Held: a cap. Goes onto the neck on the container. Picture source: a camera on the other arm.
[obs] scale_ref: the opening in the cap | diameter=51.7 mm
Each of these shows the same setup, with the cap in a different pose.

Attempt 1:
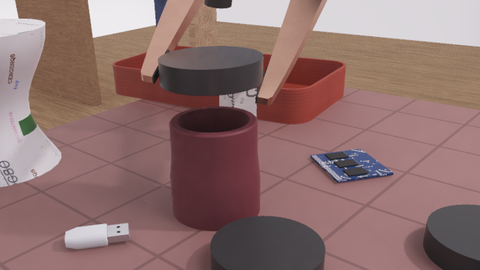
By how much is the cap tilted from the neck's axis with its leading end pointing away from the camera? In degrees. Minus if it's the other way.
0
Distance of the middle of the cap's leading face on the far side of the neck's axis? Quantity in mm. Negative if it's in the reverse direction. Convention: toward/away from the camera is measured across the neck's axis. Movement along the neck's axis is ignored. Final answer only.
-3
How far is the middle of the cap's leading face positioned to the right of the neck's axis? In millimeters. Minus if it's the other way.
0
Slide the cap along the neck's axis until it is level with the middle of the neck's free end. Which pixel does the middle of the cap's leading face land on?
[212, 121]

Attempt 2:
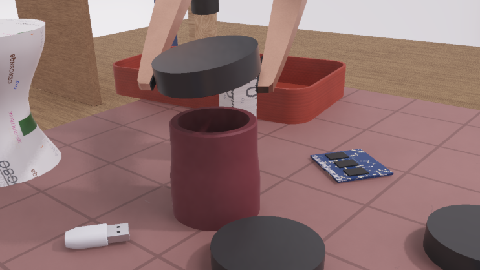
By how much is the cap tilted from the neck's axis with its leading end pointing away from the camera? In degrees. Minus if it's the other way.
5
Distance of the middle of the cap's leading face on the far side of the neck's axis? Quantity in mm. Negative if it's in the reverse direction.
-8
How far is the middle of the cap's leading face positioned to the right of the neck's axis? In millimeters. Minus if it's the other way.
-2
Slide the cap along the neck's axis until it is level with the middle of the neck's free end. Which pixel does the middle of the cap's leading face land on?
[210, 124]

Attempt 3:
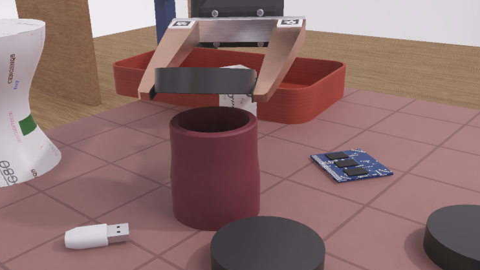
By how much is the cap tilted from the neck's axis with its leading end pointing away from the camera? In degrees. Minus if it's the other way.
-16
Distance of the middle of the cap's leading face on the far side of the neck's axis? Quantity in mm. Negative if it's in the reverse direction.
4
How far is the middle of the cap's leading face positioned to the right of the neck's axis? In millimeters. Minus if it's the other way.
-4
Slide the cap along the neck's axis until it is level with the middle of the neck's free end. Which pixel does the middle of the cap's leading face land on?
[205, 117]

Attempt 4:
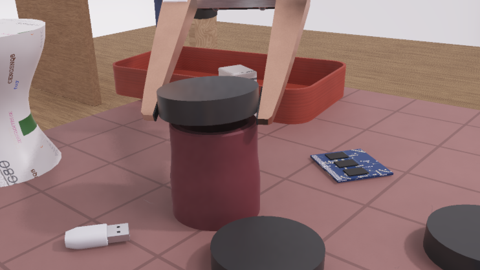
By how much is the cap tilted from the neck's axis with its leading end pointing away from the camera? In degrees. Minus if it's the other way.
-2
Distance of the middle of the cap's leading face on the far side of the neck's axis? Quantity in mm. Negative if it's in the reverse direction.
-2
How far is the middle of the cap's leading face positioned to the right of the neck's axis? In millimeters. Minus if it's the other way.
-2
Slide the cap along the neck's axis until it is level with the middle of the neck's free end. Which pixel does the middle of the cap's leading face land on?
[209, 120]

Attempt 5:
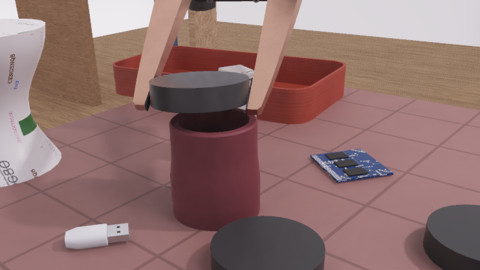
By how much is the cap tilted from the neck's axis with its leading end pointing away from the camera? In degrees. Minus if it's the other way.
-6
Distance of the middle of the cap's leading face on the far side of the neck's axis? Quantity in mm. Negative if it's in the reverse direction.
5
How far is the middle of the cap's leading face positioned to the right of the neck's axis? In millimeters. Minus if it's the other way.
-7
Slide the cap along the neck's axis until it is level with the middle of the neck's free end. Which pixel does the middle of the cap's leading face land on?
[200, 117]
